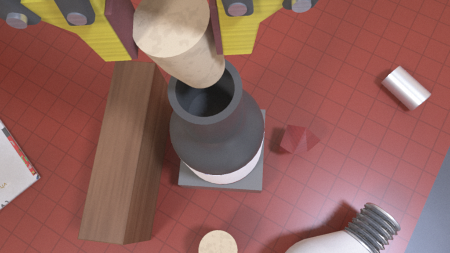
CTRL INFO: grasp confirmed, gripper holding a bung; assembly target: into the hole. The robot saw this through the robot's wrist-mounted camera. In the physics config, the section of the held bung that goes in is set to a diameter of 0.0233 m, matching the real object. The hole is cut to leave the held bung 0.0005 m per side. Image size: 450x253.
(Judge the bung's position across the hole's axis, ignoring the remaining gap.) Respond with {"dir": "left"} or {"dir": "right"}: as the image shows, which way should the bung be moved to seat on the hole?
{"dir": "left"}

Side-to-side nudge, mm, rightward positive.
-2 mm

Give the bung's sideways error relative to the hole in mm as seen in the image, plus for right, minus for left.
+2 mm

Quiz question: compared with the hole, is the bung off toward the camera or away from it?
Away from it

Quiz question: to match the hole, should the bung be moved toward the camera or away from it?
Toward it

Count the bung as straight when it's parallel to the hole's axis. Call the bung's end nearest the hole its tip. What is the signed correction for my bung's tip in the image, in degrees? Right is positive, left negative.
-9°

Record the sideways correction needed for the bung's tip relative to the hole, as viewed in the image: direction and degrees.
Left, 9°
